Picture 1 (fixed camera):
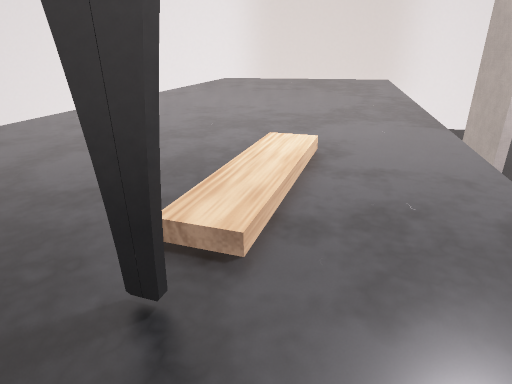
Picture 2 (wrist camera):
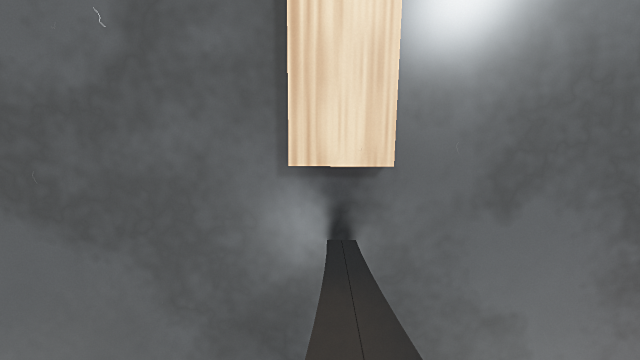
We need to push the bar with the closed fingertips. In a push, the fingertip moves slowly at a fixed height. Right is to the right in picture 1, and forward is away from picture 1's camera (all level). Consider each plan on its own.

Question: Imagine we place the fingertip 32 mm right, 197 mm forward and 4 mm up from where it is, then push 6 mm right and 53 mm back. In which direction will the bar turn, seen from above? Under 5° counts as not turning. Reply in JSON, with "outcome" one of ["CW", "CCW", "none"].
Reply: {"outcome": "CW"}

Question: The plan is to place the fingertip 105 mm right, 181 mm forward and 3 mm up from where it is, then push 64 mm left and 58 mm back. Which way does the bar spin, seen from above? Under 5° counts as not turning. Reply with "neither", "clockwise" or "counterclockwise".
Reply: counterclockwise

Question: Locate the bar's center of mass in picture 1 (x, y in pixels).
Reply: [261, 171]
